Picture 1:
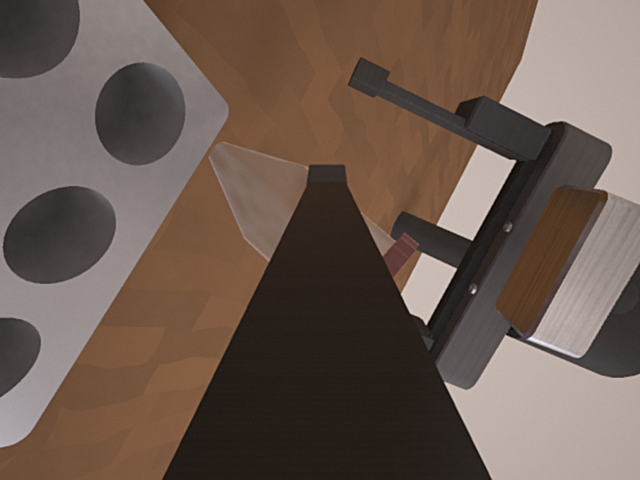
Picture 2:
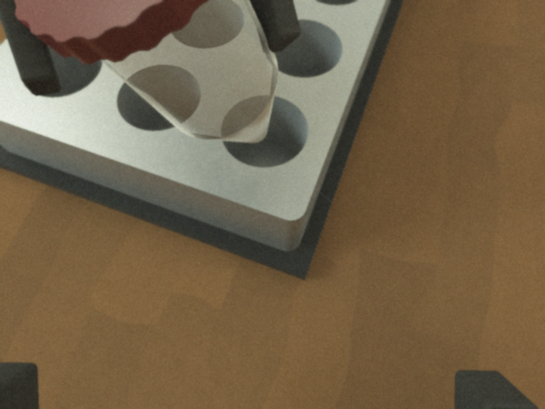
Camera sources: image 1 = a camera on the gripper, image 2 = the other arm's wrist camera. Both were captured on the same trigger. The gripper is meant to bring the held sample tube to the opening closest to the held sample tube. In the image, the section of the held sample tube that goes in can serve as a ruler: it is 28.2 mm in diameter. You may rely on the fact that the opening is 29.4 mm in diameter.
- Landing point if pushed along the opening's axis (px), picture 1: (177, 132)
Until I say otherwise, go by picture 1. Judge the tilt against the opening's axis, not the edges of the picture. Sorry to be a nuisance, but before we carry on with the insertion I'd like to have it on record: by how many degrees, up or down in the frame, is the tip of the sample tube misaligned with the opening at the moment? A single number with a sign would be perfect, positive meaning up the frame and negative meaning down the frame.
+16°
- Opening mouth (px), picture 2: (264, 129)
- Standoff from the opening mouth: 17.6 mm
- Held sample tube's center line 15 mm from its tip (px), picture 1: (253, 182)
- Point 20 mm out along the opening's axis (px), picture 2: (263, 89)
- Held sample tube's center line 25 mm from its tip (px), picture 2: (219, 83)
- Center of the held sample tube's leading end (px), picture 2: (255, 131)
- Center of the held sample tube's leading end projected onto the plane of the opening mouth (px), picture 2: (257, 163)
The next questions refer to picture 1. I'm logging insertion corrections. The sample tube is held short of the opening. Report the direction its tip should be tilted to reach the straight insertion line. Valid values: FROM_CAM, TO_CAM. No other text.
FROM_CAM
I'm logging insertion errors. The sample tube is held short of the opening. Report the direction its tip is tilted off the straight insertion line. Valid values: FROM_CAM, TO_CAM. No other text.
TO_CAM
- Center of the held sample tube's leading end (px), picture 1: (218, 151)
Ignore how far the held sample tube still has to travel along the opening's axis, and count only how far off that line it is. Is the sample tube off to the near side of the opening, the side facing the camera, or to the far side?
far
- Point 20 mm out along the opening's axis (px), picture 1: (194, 139)
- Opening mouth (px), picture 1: (144, 116)
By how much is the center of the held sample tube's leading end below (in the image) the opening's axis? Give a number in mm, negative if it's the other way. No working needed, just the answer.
0.3
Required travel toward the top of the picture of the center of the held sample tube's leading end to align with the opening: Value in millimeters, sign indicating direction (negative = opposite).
0.3
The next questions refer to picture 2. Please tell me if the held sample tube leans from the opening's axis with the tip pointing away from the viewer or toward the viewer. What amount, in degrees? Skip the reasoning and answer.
7° away
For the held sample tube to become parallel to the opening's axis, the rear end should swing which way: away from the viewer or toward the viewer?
Away
